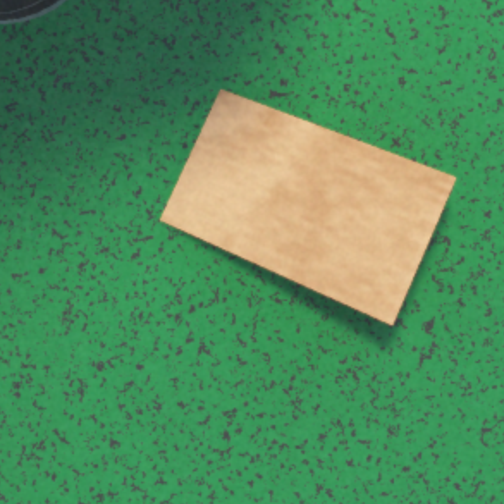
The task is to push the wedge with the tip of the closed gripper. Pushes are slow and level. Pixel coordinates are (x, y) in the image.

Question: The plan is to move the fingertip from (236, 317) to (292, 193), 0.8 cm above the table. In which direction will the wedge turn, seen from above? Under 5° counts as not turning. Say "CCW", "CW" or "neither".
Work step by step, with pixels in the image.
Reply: In the image, it goes mostly up.
The center of mass is at (335, 216).
The push's line passes left of the center of mass.
Pushing up, left of the center of mass, turns it clockwise.
Answer: CW
